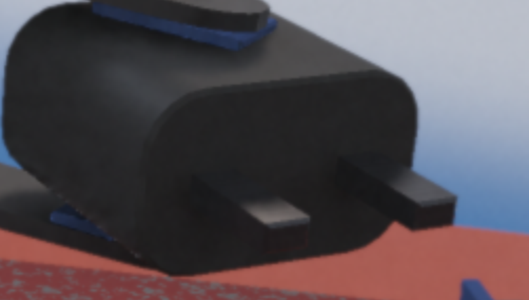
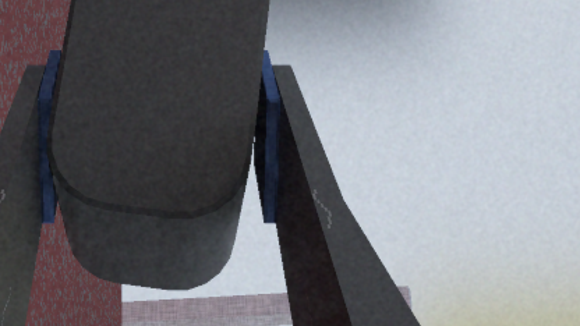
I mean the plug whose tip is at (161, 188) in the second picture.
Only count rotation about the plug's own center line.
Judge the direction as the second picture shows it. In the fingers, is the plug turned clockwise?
Yes
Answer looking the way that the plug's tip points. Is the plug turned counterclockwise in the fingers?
No
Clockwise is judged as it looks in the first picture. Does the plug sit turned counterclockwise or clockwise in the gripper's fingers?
Counterclockwise
